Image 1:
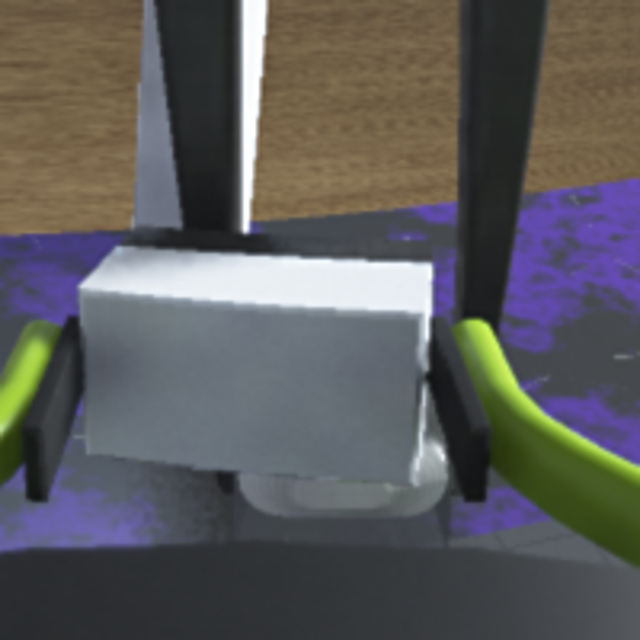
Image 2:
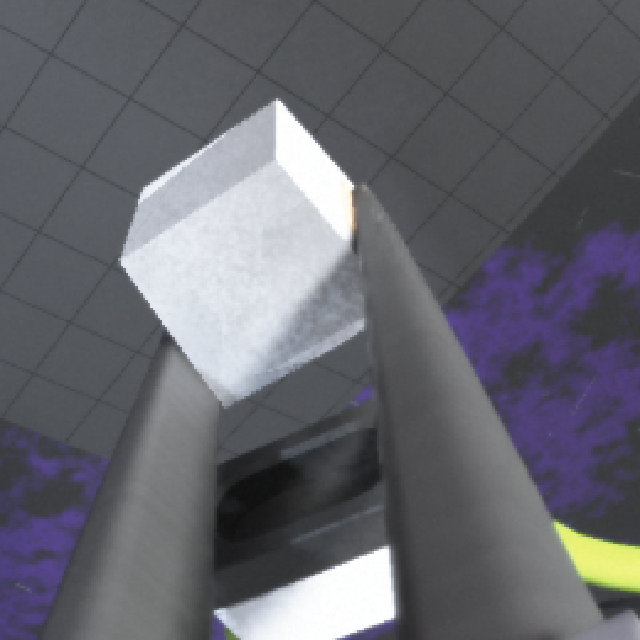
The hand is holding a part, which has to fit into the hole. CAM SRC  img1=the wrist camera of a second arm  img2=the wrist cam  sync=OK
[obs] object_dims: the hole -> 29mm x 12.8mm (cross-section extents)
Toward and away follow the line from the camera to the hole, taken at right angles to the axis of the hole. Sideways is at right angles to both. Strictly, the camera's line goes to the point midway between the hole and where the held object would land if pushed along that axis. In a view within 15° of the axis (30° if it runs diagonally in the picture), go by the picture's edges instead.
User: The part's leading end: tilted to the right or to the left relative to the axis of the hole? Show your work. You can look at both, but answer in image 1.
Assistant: Leading end at (343, 492)
10 mm back along its center line: (343, 461)
If it were straight, that would be at (351, 457)
The difference has a component of 6.4 px to the left
At about 6.99 px/mm, that's 6.4 / 6.99 = 0.9 mm
Its rear end leans asin(0.9 / 10) = 5° that way, so its leading end points to the right
Final answer: right

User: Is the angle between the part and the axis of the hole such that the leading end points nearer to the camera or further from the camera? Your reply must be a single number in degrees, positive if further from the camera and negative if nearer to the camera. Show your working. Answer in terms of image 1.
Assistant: Leading end at (343, 492)
10 mm back along its center line: (343, 461)
If it were straight, that would be at (351, 457)
The difference has a component of 5.3 px further from the camera
At about 5.9 px/mm, that's 5.3 / 5.9 = 0.9 mm
Its rear end leans asin(0.9 / 10) = 5° that way, so its leading end points nearer to the camera
Final answer: -5

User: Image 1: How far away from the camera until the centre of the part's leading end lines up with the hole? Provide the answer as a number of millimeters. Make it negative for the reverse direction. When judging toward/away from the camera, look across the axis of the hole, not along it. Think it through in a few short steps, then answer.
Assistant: Image 1: leading end at (343, 492), hole at (282, 311)
Image 2: leading end at (332, 338), hole at (298, 480)
Let g be the gap along the axis, d the offset away from image 1's camera, and s the offset to the right in image 1
s ≈ 14.7 mm
In image 1 it looks -20.2 mm out along the axis: 0.41 g - 0.9 d + 0.11 s = -20.2
In image 2 it looks 14.7 mm out along the axis: 0.77 g + 0.64 d - 0.1 s = 14.7
Solving: g = 0.6 mm, d = 24.5 mm
Final answer: -24.5

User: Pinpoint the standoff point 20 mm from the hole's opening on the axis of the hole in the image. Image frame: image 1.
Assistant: (305, 259)

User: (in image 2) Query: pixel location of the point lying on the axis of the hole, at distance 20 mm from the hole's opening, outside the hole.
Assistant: (225, 385)

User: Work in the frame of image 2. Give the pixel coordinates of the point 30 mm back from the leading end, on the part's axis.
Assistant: (221, 199)

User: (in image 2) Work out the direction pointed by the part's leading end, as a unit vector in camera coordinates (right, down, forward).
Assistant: [0.57, 0.73, 0.38]

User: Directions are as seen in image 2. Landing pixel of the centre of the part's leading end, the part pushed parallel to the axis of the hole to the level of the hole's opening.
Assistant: (334, 342)

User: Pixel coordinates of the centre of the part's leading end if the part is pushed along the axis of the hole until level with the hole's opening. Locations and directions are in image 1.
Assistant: (342, 495)
